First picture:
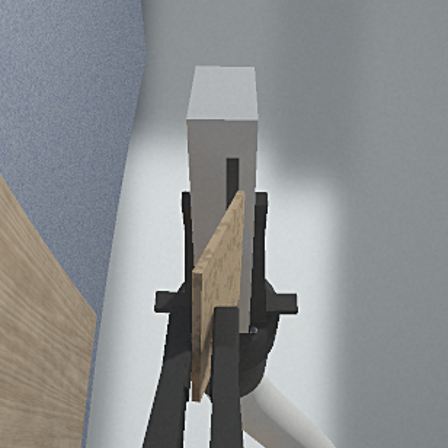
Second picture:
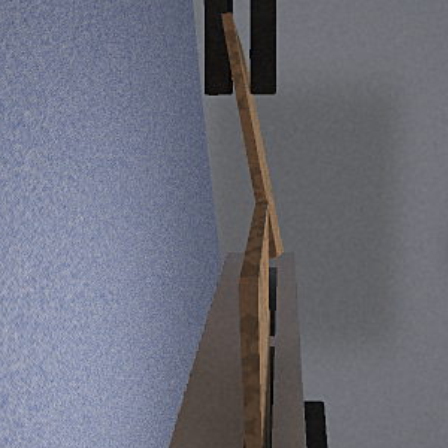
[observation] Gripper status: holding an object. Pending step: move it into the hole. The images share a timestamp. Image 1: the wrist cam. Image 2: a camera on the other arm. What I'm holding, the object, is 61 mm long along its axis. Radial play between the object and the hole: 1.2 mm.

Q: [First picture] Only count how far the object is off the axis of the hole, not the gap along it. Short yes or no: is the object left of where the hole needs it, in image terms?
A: No
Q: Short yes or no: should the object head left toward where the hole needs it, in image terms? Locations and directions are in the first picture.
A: Yes
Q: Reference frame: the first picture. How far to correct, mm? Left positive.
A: 2.7 mm
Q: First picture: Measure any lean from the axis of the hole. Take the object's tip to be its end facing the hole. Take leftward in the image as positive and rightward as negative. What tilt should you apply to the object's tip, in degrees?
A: 11°
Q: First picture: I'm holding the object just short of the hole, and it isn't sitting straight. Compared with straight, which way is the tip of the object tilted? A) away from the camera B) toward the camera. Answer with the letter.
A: A
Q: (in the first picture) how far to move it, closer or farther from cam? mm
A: closer, 6.2 mm
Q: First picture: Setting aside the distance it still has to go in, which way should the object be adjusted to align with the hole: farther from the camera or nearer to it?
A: Nearer
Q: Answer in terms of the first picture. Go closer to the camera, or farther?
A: Closer.
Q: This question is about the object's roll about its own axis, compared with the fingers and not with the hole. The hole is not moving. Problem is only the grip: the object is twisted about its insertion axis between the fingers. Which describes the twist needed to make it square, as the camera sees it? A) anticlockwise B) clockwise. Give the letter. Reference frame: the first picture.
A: A
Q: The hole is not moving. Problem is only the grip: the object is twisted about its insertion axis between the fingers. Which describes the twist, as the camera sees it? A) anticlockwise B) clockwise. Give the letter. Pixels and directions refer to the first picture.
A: B
